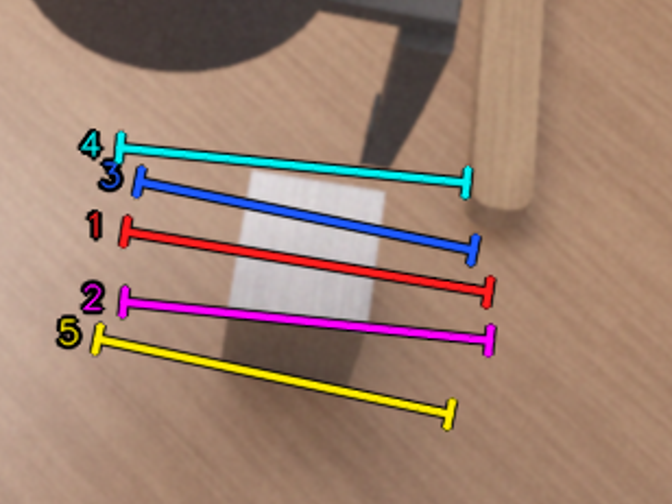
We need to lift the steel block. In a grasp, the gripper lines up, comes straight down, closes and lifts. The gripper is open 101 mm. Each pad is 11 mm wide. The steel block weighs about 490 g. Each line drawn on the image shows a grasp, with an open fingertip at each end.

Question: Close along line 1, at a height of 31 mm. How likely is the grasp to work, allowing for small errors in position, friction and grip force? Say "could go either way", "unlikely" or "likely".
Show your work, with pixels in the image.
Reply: Open fingertips: [125, 231] and [488, 292]
Way in: clear.
The fingers overlap it by 8 mm from their tips.
Width at the pads: 36 mm
Once gripped, the pads press on it head-on.
Weight: about 490 g
Center of mass: [300, 282], 1 mm horizontally from the middle of where it's gripped
The pads can hold that.
Answer: likely
